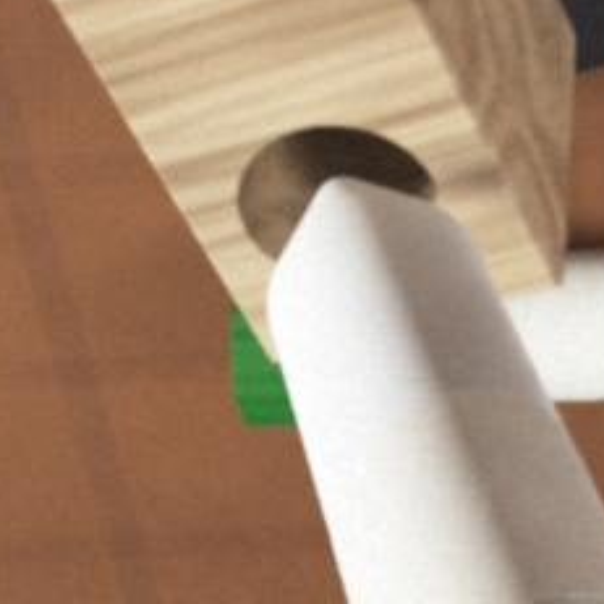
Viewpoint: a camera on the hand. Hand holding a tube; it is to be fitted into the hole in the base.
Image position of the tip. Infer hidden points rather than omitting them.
(341, 199)
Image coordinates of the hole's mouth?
(339, 206)
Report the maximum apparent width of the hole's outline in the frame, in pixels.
205
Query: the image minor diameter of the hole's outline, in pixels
156
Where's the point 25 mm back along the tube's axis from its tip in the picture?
(395, 339)
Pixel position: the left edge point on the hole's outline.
(237, 188)
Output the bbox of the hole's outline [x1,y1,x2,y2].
[237, 125, 441, 283]
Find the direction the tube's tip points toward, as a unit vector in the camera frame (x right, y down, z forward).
[-0.29, -0.33, 0.90]
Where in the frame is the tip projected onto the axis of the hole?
(333, 234)
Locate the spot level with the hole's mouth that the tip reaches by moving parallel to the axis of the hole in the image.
(346, 172)
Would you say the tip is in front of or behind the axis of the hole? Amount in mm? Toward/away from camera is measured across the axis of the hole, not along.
4.5 mm in front
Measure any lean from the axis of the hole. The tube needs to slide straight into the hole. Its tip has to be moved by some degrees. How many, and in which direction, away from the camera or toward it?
14 degrees, toward the camera.
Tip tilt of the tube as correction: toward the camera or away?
As correction, the tip should be tilted 14° toward the camera.
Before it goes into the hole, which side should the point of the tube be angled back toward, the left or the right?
It should be angled back toward the right.
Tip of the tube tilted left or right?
Left
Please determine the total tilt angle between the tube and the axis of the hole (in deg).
21
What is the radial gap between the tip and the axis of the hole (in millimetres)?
4.5
